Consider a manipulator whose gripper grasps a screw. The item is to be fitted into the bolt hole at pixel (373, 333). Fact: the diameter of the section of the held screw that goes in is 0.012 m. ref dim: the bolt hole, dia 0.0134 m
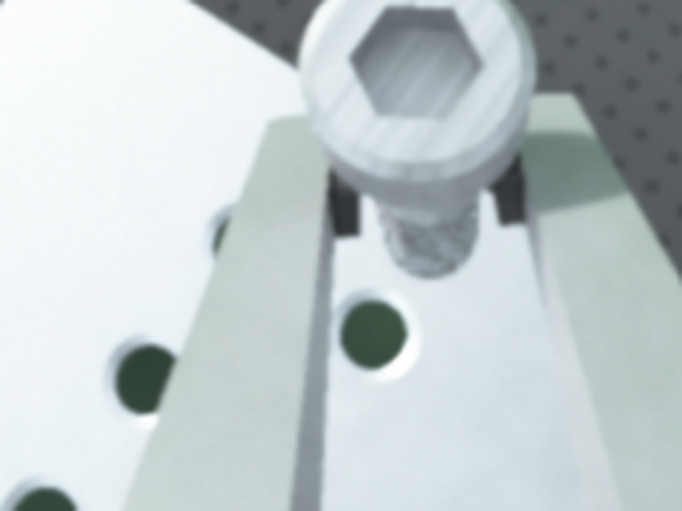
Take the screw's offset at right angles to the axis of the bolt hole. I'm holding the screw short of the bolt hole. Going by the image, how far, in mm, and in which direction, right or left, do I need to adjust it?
12.7 mm, left

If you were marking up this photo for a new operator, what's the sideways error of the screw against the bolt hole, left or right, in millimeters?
Right, 12.7 mm
